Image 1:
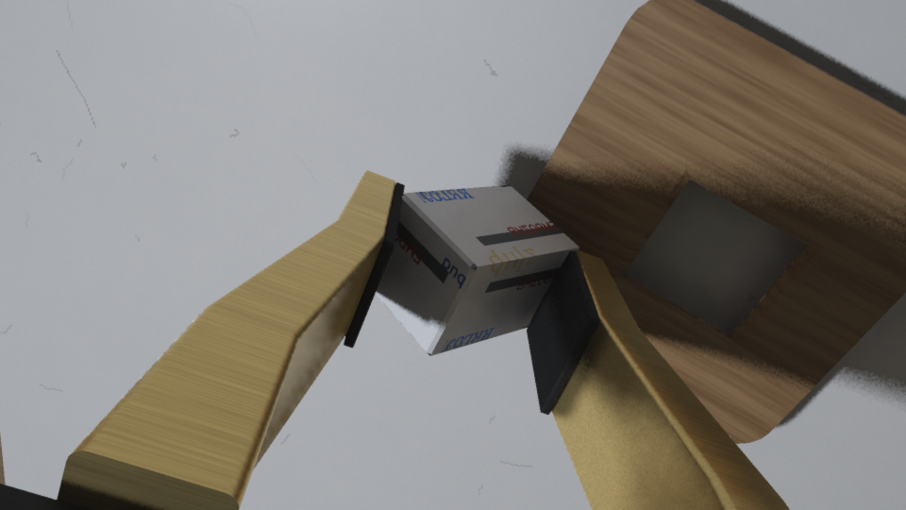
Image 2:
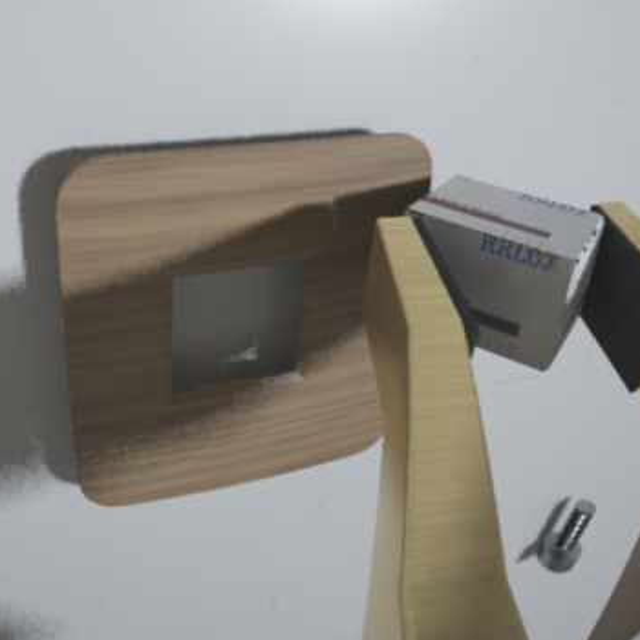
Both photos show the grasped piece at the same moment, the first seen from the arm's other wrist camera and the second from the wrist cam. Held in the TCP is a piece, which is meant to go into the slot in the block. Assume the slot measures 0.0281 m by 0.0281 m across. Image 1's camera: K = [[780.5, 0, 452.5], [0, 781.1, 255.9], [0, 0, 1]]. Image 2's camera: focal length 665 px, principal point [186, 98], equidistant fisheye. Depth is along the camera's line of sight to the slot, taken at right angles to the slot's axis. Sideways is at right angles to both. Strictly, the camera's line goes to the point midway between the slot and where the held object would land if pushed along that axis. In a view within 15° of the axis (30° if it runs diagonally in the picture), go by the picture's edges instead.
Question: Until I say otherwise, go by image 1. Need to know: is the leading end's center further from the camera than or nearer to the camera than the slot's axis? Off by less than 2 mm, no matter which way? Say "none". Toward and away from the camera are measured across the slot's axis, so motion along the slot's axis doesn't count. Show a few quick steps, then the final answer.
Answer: Image 1: leading end at [522, 255], slot at [710, 263]
Image 2: leading end at [422, 241], slot at [240, 331]
Let g be the gap along the axis, d the offset away from image 1's camera, and s the offset to the right in image 1
s ≈ -39.7 mm
In image 1 it looks 2.3 mm out along the axis: 0.44 g + 0.87 d + 0.22 s = 2.3
In image 2 it looks 6.7 mm out along the axis: 0.62 g - 0.74 d - 0.24 s = 6.7
Solving: g = 6.6 mm, d = 9.3 mm
Answer: further
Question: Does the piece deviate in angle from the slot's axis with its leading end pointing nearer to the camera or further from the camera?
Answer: further
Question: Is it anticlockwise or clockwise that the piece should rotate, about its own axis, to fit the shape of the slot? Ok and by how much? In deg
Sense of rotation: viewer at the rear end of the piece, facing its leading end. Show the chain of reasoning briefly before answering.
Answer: Across its leading end, its midline runs from [492, 226] to [554, 285]
Matched to the slot, that would run from [493, 225] to [554, 286]
So it's rolled about 1° anticlockwise
Answer: clockwise, 1°
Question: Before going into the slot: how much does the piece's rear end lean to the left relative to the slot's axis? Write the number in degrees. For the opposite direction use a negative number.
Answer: 27
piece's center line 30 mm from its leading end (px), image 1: [430, 272]
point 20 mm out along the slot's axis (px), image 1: [705, 307]
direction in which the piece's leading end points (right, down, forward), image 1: [0.68, -0.12, 0.72]
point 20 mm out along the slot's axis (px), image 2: [279, 388]
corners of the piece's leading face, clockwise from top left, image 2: [405, 209], [451, 178], [436, 267], [390, 307]
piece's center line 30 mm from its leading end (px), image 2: [558, 285]
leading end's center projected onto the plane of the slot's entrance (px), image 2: [404, 228]
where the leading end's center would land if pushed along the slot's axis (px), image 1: [530, 242]
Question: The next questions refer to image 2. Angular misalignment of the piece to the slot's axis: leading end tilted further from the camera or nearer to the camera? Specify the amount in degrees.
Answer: nearer, 22°
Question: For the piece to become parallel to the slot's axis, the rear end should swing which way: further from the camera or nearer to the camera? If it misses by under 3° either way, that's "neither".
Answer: nearer
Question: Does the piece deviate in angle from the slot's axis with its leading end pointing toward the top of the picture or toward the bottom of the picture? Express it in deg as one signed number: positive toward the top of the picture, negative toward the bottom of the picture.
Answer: -19
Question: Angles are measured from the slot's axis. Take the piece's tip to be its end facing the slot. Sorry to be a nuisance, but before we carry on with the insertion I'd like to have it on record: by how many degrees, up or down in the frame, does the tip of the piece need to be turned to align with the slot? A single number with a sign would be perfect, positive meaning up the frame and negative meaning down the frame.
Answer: +19°
